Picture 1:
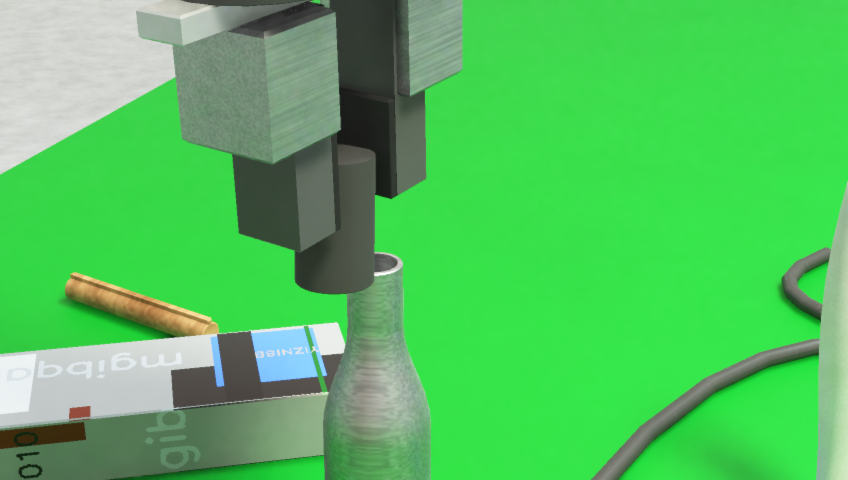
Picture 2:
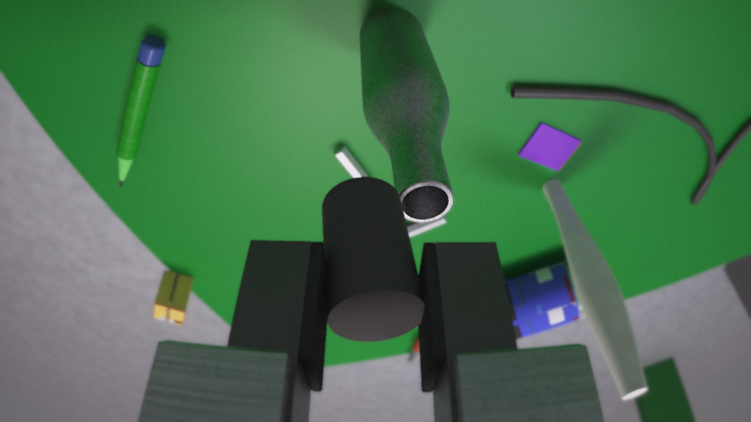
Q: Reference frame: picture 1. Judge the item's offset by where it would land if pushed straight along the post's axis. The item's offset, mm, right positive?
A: -9.8 mm
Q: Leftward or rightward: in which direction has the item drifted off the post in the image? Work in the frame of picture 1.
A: Leftward
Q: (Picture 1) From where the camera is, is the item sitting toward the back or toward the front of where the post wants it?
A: front
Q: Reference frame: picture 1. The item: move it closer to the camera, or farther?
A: Farther
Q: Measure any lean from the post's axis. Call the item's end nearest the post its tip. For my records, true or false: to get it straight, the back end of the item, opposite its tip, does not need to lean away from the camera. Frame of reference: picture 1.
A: True
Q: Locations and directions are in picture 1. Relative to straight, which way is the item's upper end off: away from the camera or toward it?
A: Its upper end is off away from the camera.
